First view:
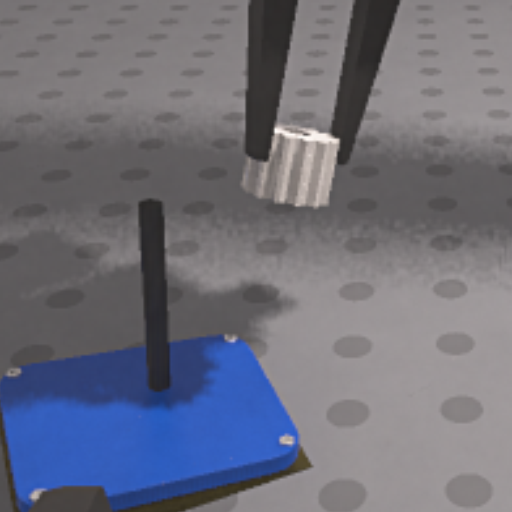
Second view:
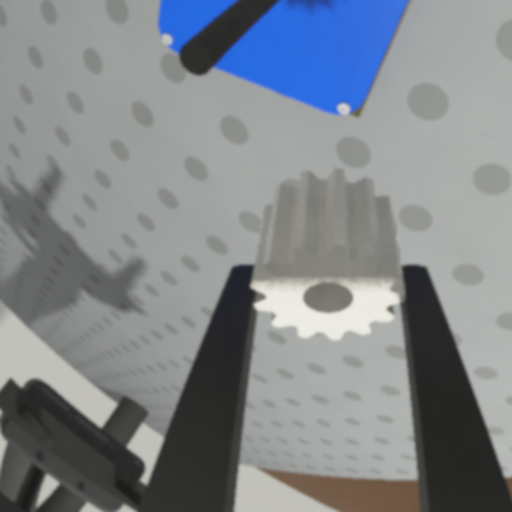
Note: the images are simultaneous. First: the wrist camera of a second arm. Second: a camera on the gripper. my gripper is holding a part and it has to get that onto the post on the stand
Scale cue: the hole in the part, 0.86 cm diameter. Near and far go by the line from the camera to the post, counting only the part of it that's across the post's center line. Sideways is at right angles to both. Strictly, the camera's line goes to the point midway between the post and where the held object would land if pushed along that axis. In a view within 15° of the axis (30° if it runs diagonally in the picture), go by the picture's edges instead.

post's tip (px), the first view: [150, 204]
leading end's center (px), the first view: [285, 194]
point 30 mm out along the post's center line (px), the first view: [145, 107]
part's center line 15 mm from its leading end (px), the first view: [294, 145]
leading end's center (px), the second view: [329, 220]
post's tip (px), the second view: [195, 59]
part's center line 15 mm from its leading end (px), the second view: [328, 279]
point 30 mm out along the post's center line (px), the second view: [101, 155]
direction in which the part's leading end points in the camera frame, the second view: [0.00, -0.59, 0.80]
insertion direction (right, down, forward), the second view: [0.23, -0.63, 0.74]
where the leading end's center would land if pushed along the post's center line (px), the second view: [338, 194]
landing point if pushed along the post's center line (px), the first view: [284, 218]

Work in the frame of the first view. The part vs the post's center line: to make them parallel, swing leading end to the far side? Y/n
yes

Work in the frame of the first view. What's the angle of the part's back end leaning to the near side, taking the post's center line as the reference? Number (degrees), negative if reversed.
-11

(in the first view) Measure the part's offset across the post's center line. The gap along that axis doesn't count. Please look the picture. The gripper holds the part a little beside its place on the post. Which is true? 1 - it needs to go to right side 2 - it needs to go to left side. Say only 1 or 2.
2

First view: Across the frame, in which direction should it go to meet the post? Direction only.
left

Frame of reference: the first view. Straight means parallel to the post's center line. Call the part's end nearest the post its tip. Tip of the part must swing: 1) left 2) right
2

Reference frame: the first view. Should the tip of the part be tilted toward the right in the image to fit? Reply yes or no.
yes

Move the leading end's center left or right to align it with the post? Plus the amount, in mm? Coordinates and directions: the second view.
left, 38.3 mm

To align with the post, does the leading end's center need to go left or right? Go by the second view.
left

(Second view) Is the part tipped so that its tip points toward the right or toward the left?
Its tip points toward the left.

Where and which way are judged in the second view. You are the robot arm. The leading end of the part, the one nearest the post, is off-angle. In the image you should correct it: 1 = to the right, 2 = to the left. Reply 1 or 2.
1
